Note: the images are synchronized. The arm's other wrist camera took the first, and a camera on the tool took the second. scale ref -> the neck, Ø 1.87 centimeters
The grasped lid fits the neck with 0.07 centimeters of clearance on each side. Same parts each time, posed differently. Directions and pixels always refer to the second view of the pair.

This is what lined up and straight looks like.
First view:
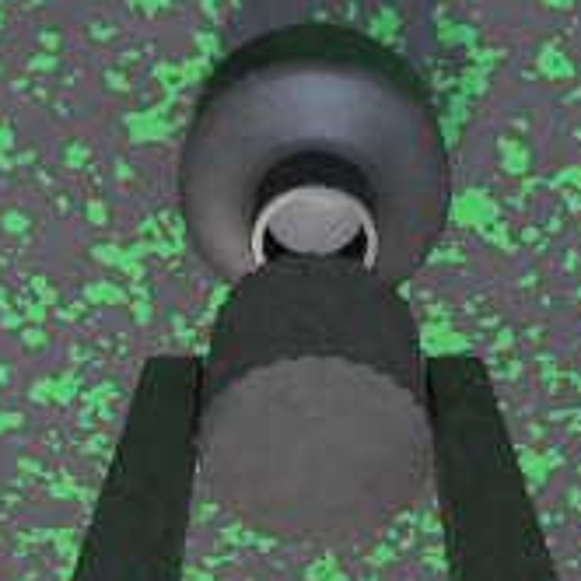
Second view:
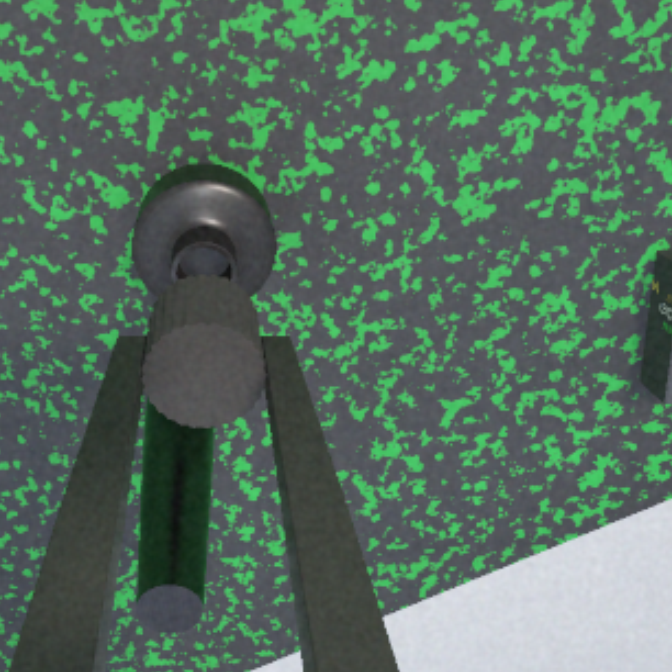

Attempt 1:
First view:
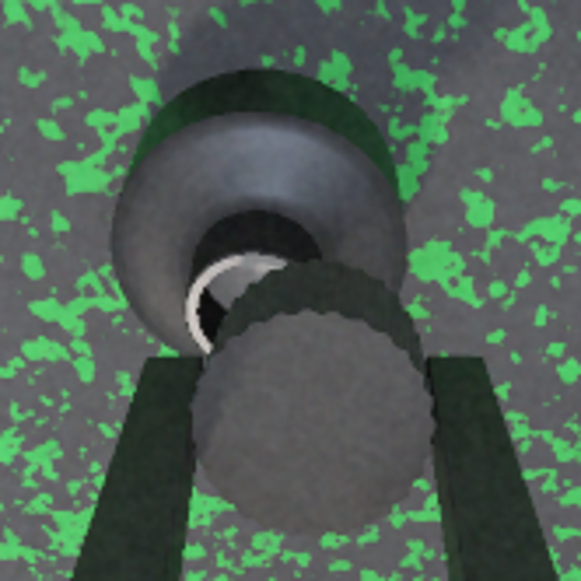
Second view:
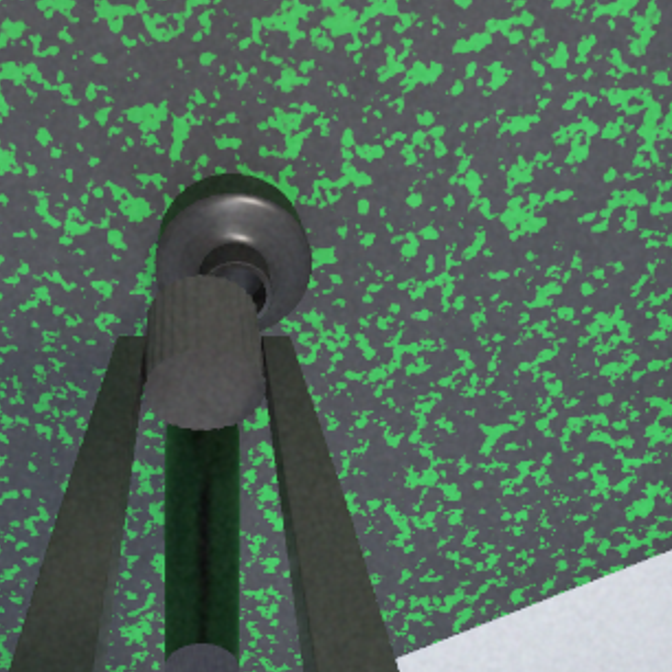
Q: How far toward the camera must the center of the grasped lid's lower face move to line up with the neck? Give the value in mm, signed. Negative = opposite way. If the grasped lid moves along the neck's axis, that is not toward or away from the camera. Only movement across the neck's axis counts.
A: -0.6

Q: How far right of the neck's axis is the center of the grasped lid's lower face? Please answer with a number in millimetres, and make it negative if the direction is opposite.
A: -8.5

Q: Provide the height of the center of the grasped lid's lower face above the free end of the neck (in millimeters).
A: 10.8

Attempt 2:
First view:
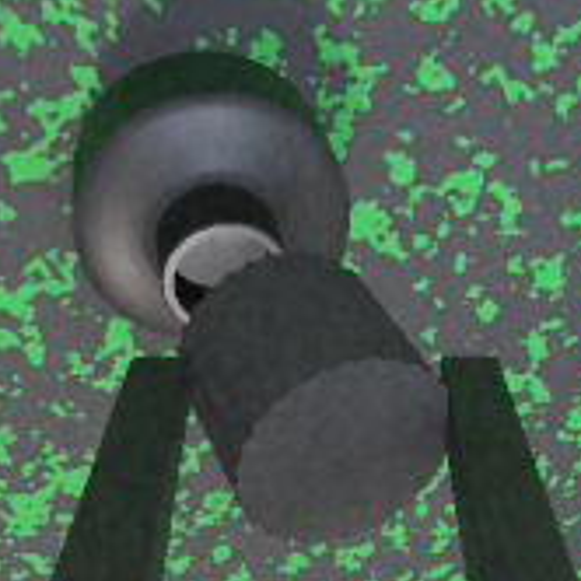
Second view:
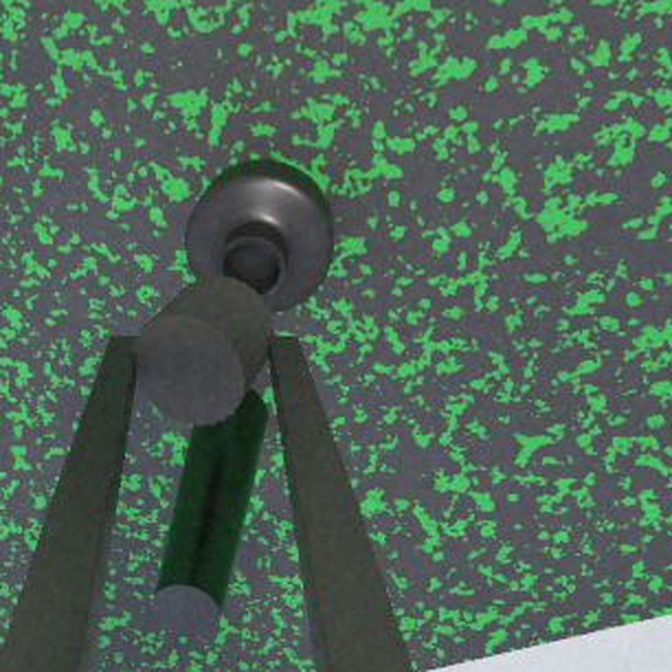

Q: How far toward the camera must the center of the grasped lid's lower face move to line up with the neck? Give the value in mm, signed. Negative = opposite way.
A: 5.4

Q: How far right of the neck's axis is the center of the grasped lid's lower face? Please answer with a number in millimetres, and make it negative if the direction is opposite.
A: -2.6

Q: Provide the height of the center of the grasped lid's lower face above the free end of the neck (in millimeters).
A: 23.6

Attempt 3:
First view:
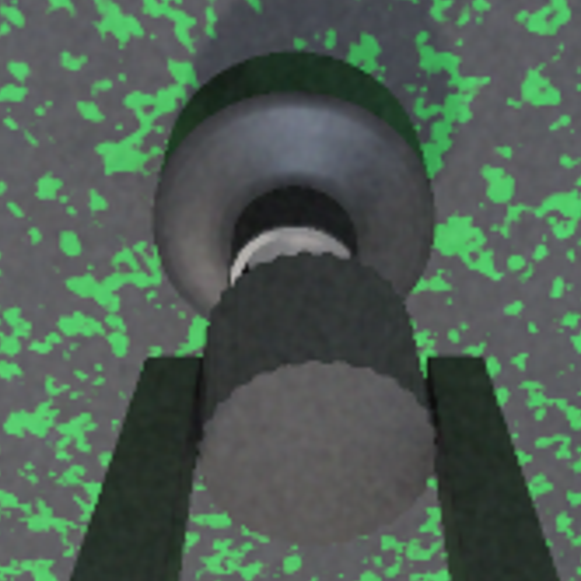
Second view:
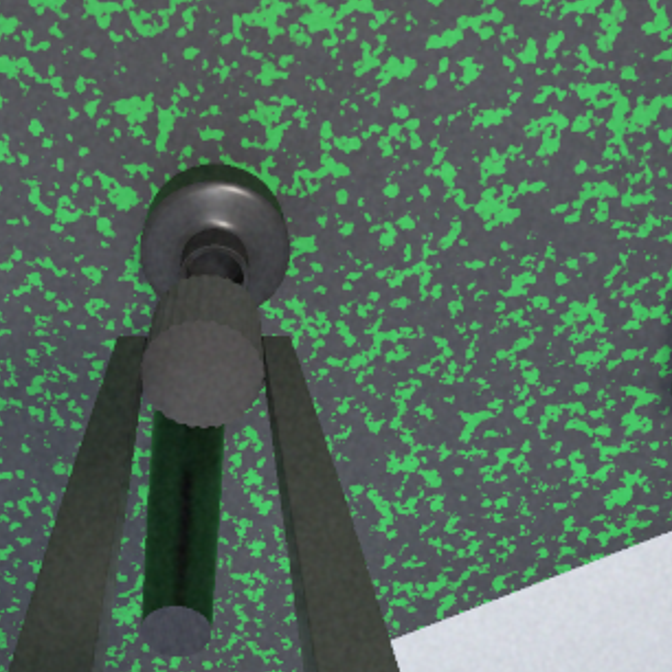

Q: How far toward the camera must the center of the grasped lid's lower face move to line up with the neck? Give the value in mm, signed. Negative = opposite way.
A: 2.8

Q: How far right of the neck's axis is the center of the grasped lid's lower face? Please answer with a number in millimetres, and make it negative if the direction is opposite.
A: -1.7

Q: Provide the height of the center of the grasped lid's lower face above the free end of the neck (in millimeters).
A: 19.2

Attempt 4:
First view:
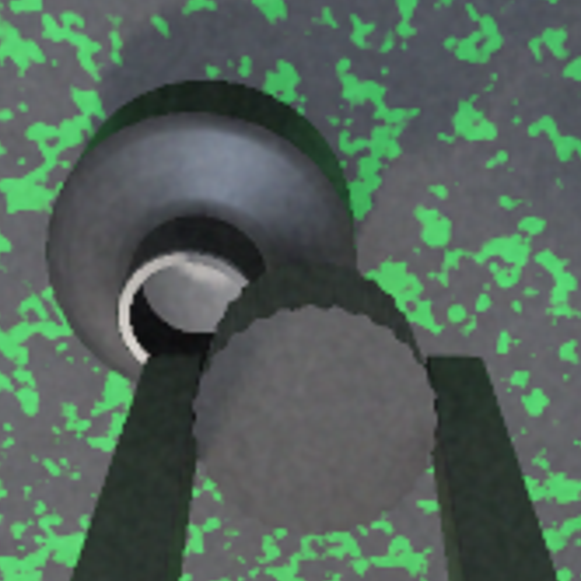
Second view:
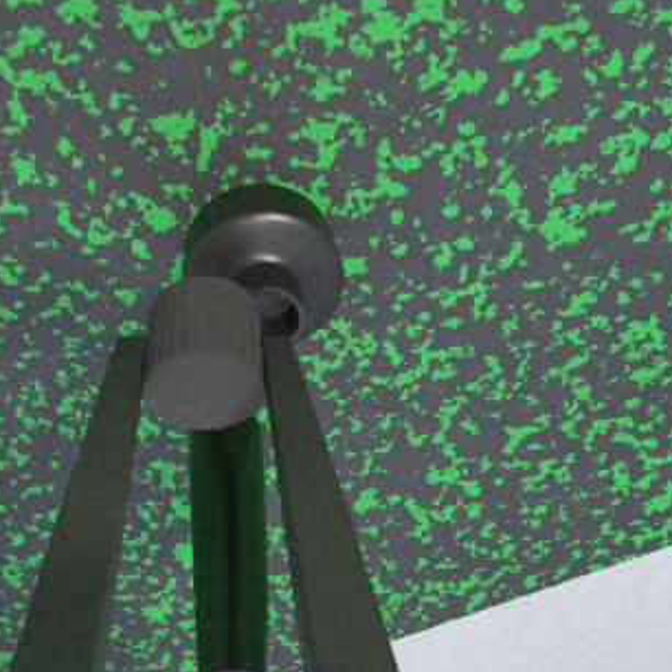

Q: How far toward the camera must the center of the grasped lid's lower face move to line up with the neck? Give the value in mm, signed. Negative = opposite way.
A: -5.4

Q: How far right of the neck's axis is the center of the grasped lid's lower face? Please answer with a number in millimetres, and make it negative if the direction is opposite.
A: -15.1

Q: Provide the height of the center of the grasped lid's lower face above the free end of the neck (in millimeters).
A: 3.8

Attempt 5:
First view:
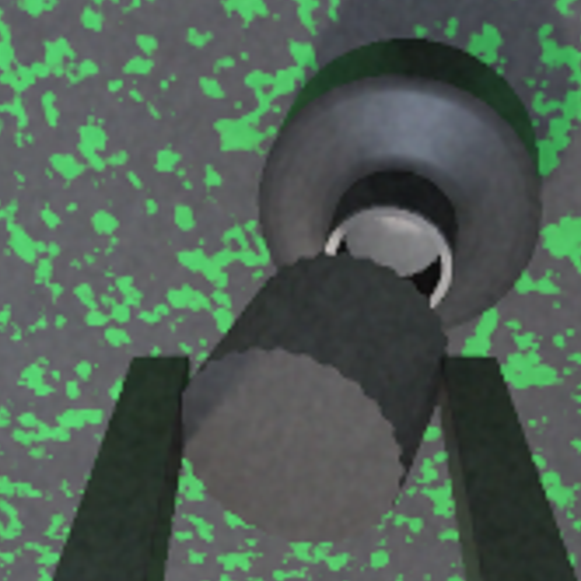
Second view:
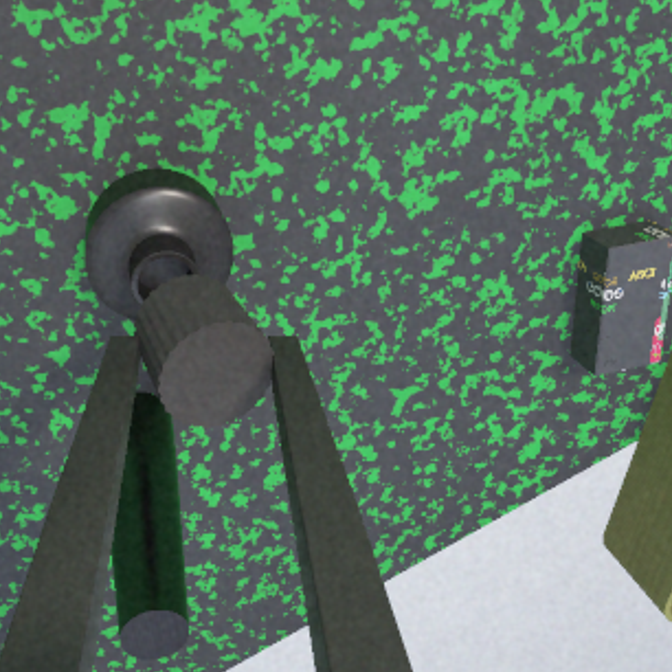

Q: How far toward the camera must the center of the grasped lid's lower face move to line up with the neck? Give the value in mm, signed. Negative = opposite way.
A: 0.5

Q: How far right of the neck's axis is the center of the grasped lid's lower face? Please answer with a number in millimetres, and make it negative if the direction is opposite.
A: 2.9

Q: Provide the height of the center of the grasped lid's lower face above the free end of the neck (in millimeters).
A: 21.5
